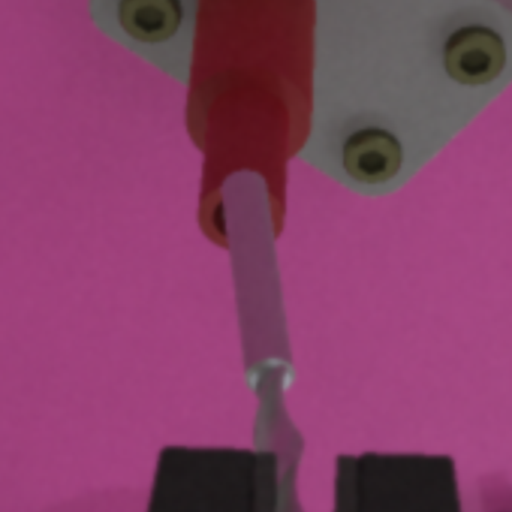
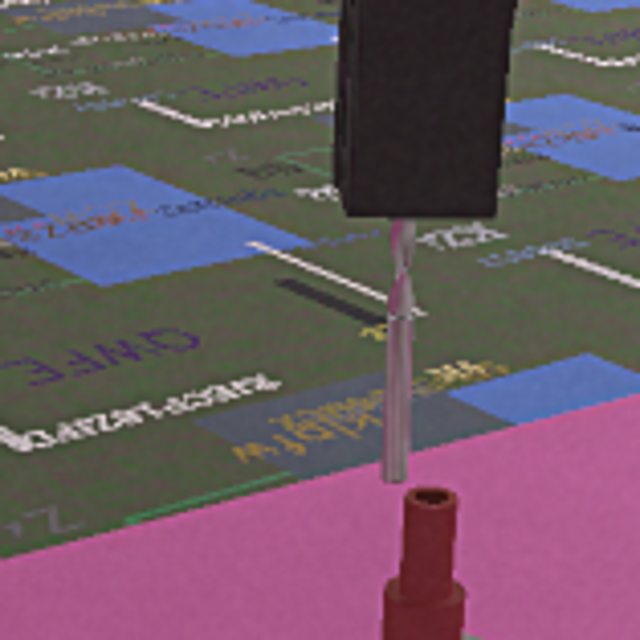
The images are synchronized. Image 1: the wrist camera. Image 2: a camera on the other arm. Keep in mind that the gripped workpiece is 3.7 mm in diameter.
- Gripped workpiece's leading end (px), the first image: x=243, y=185
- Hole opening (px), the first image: x=241, y=218
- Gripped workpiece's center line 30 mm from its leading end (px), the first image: x=279, y=448
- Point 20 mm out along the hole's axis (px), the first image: x=229, y=383
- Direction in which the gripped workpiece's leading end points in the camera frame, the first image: [-0.10, -0.71, 0.70]
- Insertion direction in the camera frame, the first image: [0.04, -0.71, 0.70]
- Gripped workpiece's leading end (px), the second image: x=394, y=480
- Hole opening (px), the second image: x=431, y=496
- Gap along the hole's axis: 2.2 mm
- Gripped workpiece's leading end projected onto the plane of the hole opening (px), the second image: x=393, y=495
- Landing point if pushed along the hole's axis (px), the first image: x=244, y=169
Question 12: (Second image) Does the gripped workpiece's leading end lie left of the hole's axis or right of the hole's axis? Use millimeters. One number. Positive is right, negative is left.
-5.3
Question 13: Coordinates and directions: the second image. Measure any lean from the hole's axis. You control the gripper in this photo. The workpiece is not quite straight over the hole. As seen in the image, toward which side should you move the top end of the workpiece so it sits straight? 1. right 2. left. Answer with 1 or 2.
1
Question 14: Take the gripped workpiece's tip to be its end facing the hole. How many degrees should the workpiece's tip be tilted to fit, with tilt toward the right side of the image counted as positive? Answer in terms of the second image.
-1.7°
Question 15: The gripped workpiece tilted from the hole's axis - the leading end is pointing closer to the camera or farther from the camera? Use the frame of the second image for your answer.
Closer
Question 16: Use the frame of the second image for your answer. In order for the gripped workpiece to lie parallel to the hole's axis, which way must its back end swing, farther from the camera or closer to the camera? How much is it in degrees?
Closer, 7.4°
